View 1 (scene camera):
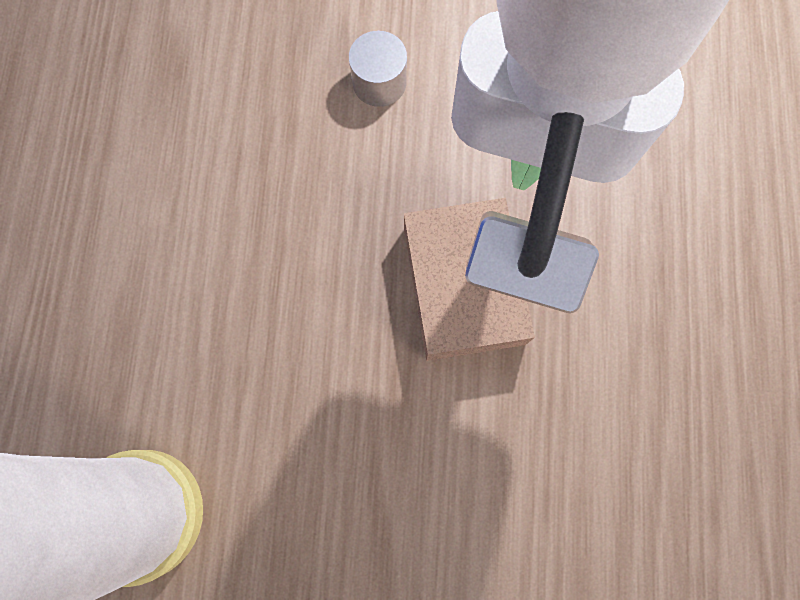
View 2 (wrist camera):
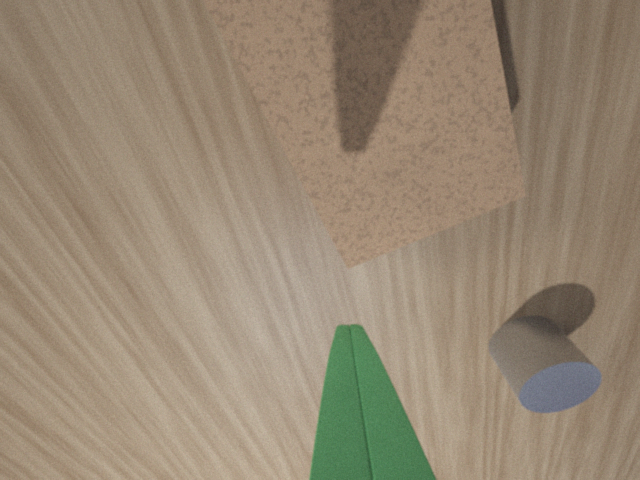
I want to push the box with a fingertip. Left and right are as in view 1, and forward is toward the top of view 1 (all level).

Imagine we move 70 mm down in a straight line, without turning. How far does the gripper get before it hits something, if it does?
About 46 mm
